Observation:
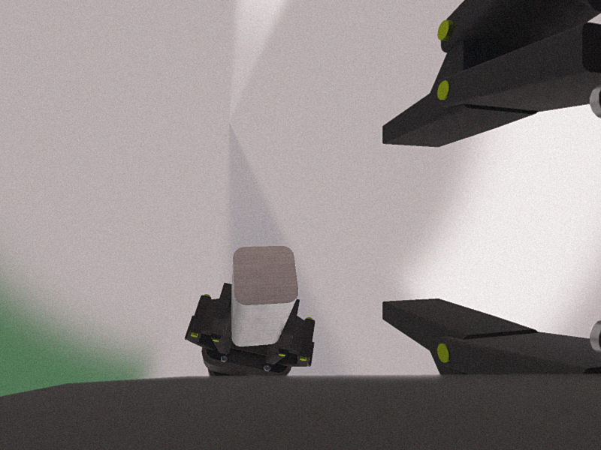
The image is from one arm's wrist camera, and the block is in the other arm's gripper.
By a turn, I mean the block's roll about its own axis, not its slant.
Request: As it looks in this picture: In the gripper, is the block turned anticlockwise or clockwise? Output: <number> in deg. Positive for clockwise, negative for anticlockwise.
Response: -17
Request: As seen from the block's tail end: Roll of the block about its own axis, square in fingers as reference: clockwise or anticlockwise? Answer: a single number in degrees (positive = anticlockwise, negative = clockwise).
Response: -17
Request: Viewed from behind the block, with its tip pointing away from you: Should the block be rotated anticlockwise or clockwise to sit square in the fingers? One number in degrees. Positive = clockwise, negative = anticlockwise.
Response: -17
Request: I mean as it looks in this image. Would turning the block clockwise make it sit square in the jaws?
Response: Yes
